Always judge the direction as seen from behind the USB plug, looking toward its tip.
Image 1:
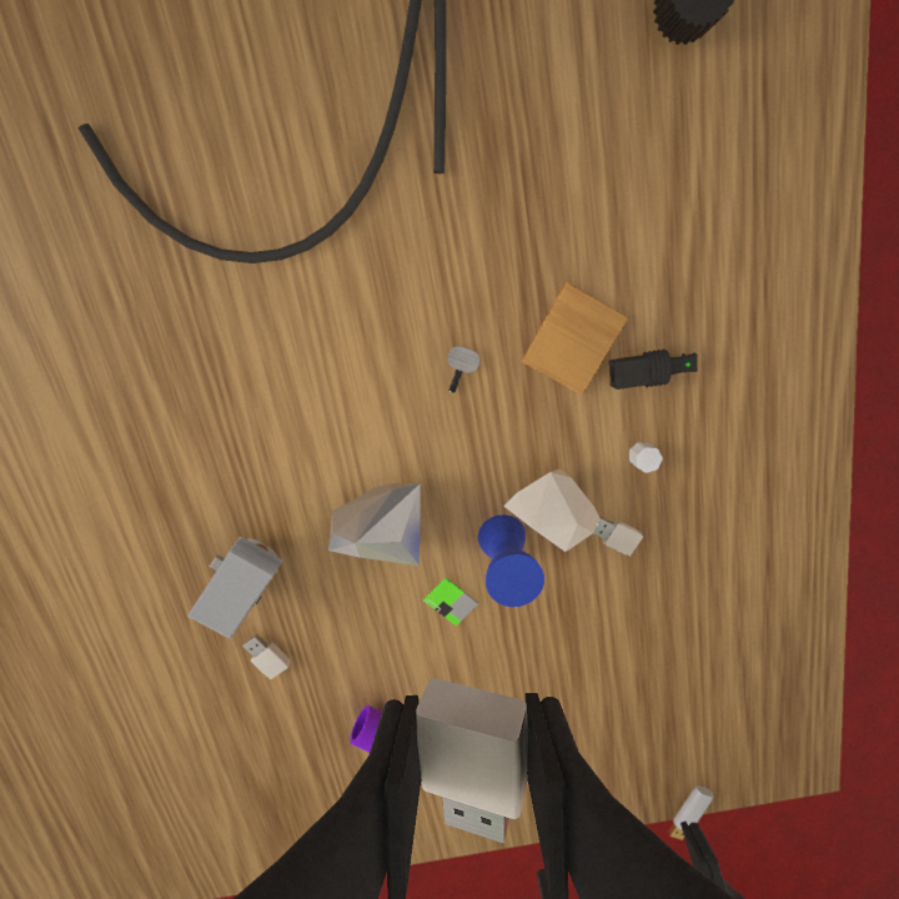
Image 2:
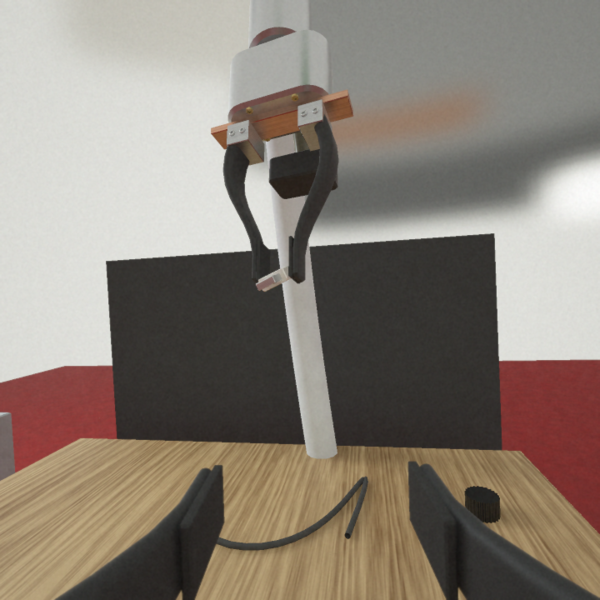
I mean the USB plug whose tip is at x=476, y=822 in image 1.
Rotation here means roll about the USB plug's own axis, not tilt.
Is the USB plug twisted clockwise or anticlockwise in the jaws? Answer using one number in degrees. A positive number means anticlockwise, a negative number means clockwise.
-18.1
